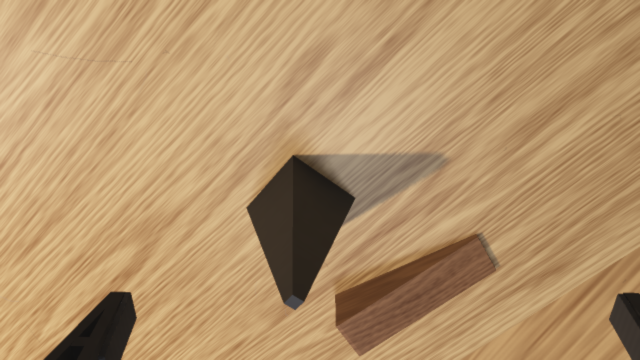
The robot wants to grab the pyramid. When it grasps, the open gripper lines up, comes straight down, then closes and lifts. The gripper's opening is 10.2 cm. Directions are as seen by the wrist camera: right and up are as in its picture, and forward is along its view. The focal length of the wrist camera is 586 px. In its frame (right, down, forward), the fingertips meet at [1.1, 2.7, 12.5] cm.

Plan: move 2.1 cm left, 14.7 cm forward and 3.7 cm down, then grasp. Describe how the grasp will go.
The fingers miss it, and close on air.

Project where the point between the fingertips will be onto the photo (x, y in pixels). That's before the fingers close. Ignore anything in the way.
[298, 316]
